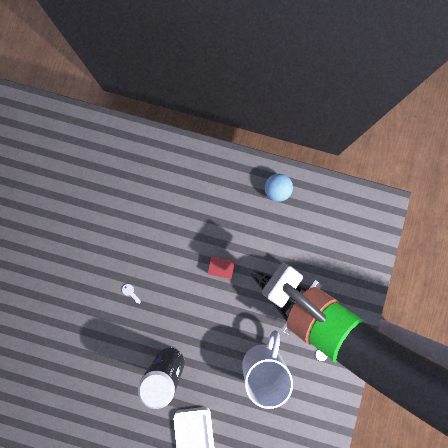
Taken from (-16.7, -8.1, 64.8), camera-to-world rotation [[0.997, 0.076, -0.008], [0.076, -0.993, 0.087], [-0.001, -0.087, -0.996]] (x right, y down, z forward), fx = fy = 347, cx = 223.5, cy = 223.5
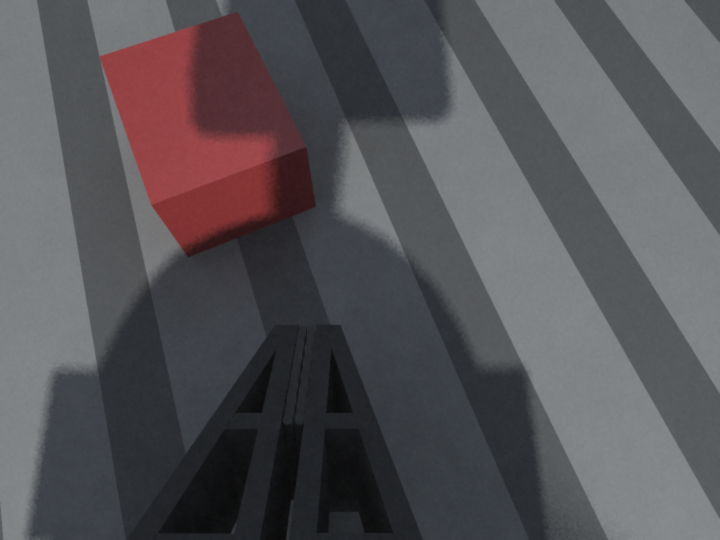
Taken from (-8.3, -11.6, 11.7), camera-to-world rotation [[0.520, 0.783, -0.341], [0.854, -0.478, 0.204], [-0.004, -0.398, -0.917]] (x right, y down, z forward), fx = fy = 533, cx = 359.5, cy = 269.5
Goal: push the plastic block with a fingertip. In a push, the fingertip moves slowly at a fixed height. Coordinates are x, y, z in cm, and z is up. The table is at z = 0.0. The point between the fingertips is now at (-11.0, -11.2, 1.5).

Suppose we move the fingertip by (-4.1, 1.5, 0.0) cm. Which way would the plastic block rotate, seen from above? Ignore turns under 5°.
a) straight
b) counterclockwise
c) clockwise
b

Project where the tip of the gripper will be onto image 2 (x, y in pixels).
(279, 173)

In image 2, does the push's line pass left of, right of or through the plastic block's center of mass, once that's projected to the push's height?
Right of it

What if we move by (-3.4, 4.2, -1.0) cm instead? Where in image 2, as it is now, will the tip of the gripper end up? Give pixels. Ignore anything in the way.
(394, 169)
